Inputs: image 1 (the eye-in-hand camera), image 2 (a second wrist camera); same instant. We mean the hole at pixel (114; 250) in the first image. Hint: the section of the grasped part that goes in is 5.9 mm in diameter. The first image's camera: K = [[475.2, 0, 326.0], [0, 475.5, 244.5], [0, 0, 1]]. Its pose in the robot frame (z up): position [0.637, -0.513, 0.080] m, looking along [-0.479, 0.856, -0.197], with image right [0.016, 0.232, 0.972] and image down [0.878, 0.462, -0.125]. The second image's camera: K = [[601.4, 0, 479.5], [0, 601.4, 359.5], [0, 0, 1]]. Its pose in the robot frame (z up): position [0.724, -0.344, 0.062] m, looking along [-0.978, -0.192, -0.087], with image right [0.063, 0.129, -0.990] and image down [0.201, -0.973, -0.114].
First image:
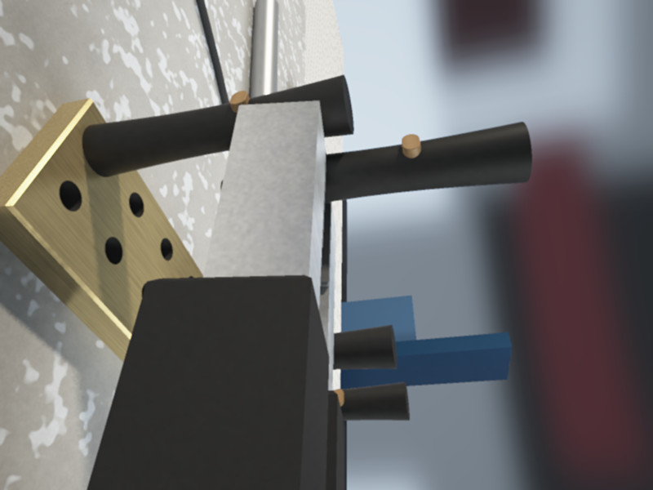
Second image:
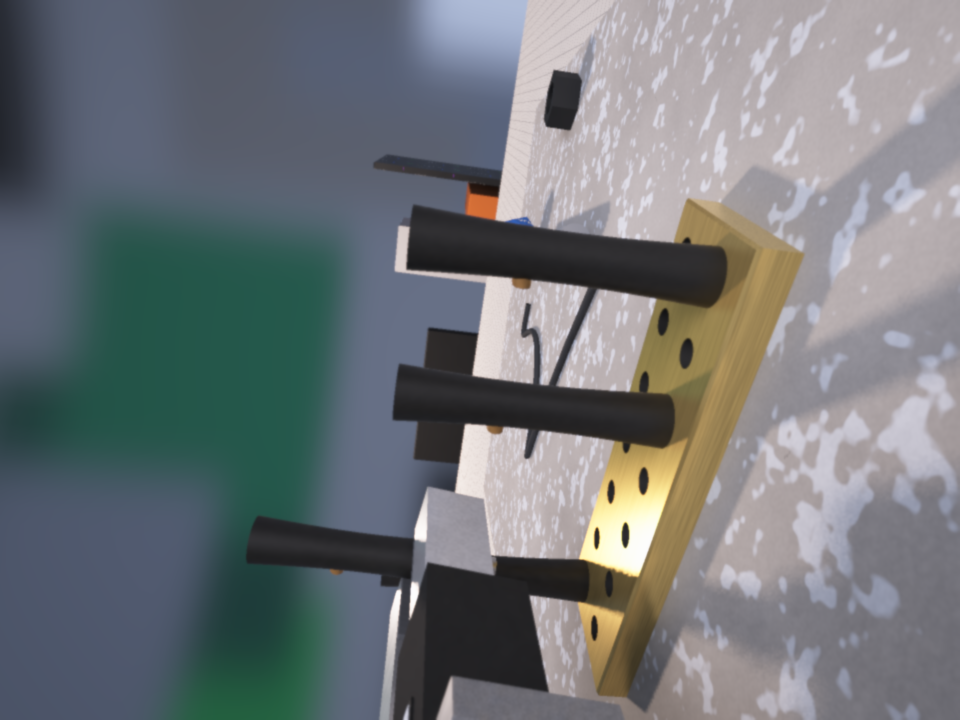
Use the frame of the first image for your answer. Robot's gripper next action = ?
Move the grasped part 10 mm toward the bottom of the picture and 2 mm nearer to the camera. Then guide it straight in.

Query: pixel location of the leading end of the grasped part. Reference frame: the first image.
(225, 191)

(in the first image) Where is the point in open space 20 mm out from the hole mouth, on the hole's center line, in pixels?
(191, 240)

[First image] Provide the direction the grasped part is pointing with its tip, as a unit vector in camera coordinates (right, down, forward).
[-0.98, 0.11, 0.16]

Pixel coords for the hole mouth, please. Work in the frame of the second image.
(609, 583)

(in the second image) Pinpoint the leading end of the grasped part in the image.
(494, 568)

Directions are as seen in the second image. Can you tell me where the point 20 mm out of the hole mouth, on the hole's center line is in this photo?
(534, 577)

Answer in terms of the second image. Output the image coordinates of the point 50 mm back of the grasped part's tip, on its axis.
(310, 546)

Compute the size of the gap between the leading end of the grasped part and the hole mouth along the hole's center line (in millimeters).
29 mm

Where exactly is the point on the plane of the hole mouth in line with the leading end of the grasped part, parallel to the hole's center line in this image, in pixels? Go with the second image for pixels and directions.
(597, 577)

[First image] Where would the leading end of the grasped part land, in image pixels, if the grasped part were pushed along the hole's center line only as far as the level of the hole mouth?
(112, 209)
